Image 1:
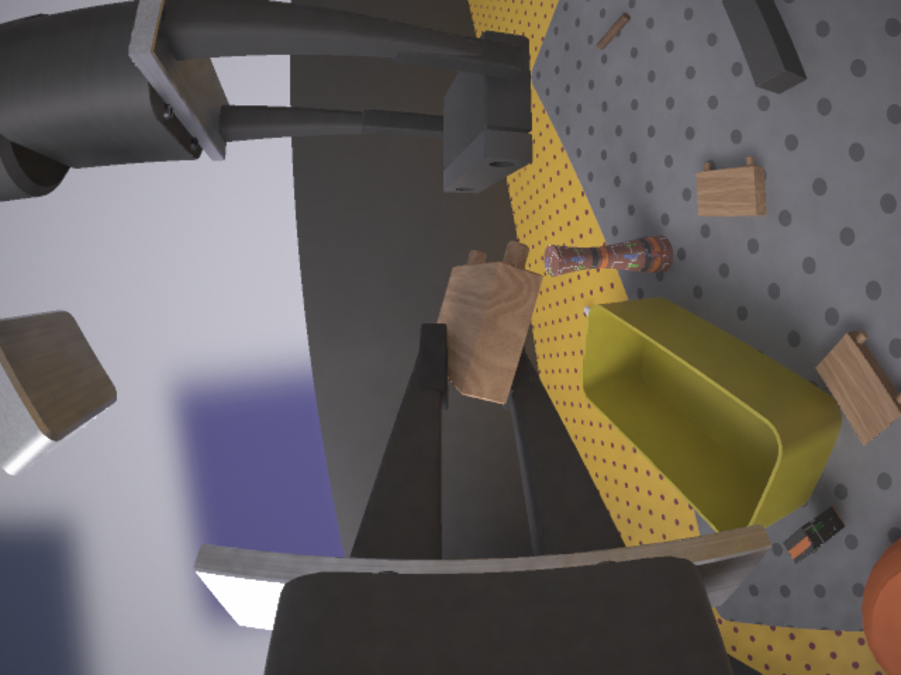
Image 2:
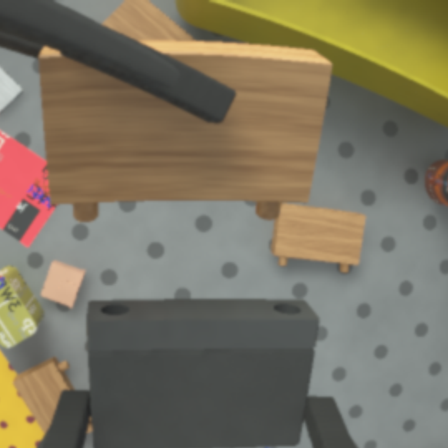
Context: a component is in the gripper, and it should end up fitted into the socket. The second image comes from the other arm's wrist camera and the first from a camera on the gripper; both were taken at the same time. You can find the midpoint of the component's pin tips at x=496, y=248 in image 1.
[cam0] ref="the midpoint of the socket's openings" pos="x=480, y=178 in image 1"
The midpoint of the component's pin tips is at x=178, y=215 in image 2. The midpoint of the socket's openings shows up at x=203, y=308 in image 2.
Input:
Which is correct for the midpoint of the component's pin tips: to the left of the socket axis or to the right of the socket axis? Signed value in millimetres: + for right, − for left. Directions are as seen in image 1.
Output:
4.9
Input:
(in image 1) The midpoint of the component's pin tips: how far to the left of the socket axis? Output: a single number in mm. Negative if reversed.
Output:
-4.9
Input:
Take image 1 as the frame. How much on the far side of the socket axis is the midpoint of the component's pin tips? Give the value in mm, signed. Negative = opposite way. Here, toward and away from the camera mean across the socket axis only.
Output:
-5.3
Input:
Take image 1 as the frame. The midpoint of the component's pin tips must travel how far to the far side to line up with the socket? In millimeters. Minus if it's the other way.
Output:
5.3
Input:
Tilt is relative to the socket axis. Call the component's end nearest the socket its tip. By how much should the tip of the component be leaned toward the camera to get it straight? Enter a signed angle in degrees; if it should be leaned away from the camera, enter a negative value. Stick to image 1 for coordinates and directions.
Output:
5°
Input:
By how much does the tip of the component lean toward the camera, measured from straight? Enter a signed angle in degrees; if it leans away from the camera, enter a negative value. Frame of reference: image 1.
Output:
-5°
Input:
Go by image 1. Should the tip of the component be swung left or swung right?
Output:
It should be swung left.
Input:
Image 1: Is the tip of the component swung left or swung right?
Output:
It's swung right.
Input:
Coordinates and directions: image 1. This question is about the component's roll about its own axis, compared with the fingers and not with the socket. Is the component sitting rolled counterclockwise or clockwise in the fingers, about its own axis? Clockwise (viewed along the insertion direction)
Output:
clockwise
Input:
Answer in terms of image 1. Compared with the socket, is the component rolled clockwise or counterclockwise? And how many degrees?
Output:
counterclockwise, 1°
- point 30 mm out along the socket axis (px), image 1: x=480, y=270
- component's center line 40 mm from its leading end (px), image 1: x=460, y=372
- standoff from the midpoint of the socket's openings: 23.1 mm
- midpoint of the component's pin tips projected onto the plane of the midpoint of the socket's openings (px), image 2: x=175, y=304
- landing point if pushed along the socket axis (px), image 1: x=496, y=175
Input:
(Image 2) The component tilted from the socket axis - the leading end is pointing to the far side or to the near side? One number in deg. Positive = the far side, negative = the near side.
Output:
16
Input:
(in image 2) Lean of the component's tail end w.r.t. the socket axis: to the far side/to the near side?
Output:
near side
